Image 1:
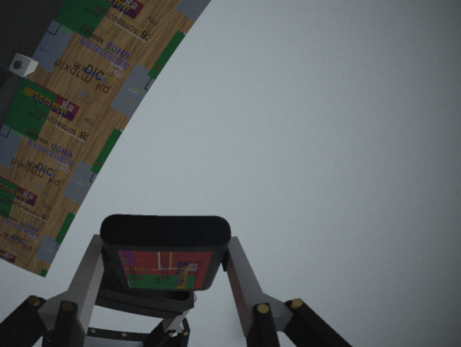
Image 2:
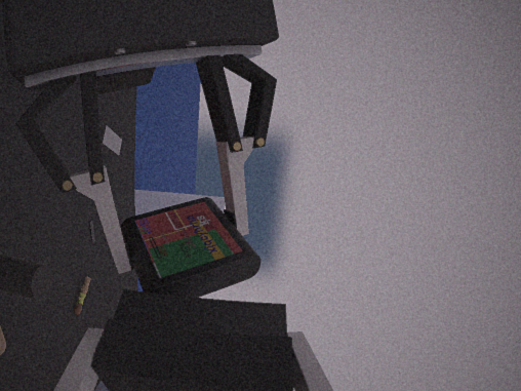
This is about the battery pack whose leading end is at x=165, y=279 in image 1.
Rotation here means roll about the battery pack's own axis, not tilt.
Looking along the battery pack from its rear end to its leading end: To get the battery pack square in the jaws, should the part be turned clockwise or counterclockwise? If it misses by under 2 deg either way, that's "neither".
neither
